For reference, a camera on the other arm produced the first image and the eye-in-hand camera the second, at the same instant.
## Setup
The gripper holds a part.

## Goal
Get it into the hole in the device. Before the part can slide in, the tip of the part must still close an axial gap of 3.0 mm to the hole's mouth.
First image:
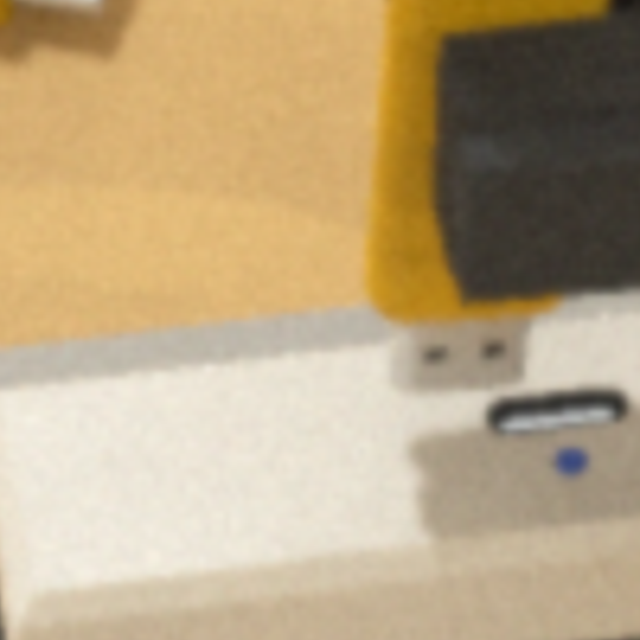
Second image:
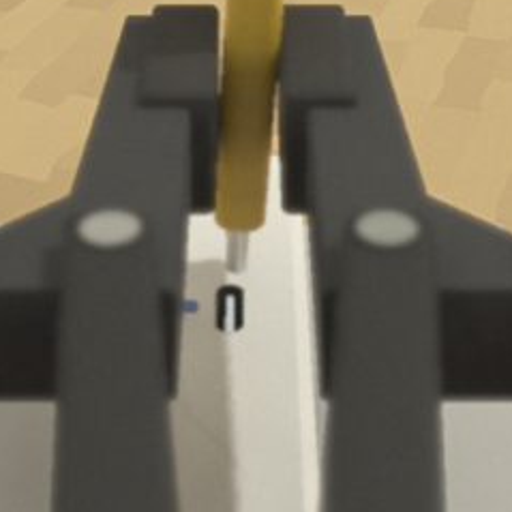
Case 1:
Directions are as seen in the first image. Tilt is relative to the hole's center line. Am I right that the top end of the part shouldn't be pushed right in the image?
Yes
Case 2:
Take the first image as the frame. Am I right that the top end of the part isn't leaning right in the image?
No
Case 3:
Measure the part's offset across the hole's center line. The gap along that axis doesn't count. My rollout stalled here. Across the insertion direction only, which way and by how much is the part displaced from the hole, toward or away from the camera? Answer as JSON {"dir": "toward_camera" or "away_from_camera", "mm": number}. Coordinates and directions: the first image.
{"dir": "toward_camera", "mm": 0.8}
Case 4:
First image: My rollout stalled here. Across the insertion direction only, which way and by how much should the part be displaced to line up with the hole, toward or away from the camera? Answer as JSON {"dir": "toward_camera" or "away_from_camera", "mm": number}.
{"dir": "away_from_camera", "mm": 0.8}
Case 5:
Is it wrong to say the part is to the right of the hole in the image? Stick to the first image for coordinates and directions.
Yes
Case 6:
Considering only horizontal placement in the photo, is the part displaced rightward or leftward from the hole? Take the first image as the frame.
It's displaced leftward.
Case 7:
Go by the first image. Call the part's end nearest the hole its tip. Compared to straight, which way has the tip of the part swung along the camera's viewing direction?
Toward the camera
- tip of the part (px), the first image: (456, 380)
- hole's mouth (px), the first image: (557, 410)
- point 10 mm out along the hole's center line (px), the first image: (565, 291)
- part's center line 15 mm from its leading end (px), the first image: (477, 184)
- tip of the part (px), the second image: (236, 252)
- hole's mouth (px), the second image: (230, 307)
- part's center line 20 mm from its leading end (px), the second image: (246, 100)
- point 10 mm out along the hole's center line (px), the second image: (229, 229)
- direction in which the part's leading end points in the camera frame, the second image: [-0.06, 0.89, 0.45]
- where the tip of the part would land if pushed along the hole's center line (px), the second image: (236, 275)
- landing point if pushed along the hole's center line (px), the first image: (455, 415)
